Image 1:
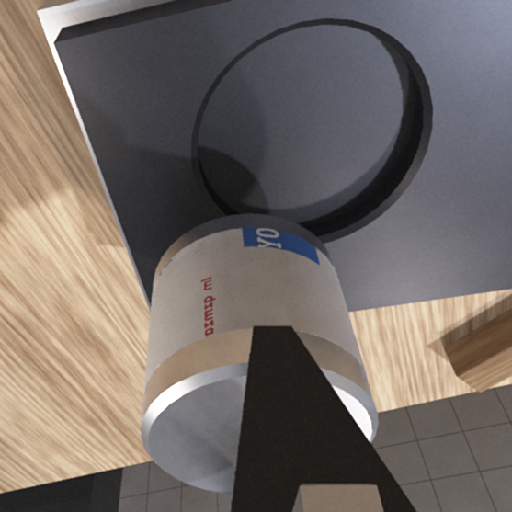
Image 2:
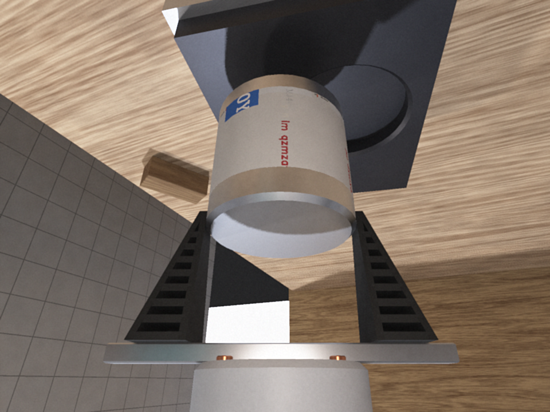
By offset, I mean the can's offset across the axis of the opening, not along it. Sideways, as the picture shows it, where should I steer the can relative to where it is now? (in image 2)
Further right
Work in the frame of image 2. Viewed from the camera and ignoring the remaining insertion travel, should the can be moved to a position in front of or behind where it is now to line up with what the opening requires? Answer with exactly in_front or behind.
behind
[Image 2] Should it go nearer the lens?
No
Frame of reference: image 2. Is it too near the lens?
Yes
